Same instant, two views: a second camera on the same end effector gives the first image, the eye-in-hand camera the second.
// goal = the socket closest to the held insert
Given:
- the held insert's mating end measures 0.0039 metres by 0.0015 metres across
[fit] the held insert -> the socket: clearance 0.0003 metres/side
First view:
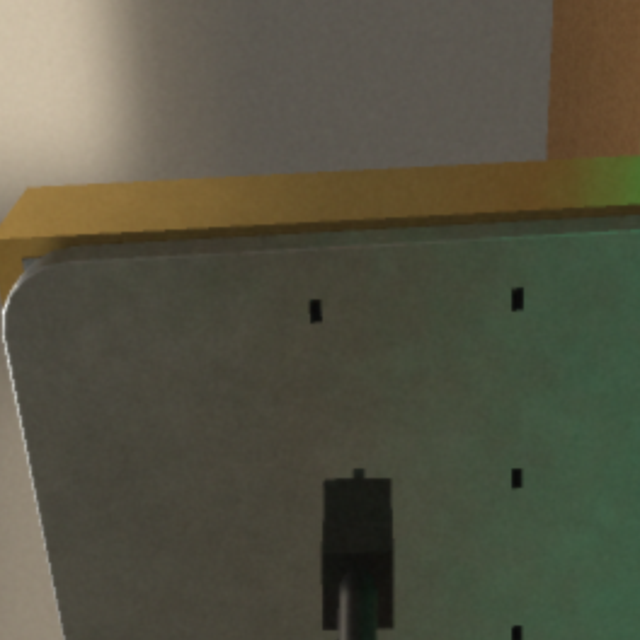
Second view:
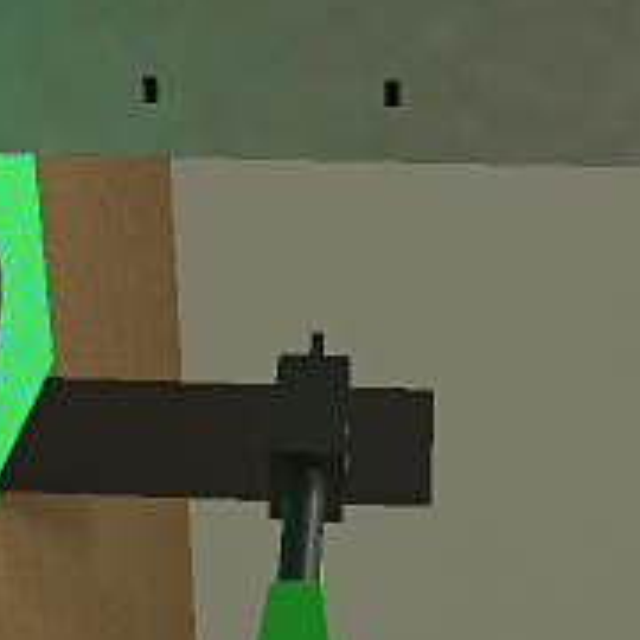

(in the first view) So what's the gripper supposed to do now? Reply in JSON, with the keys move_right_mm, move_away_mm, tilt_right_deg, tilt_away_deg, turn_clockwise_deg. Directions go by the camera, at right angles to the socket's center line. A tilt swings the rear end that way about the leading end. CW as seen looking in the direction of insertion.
{"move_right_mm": -6.7, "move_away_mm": 3.0, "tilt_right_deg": 1, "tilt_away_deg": 2, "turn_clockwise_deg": -3}
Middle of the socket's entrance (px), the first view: [315, 311]
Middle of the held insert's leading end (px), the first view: [358, 479]
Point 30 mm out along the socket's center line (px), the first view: [312, 398]
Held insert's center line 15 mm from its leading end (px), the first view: [358, 547]
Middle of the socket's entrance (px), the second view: [392, 93]
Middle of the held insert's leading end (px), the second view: [318, 342]
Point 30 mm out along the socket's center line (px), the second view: [384, 205]
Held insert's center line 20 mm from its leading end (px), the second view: [307, 465]
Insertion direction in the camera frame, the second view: [0.07, -0.55, 0.83]
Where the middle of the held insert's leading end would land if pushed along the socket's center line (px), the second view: [346, 108]
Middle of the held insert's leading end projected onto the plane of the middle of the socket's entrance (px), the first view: [353, 296]
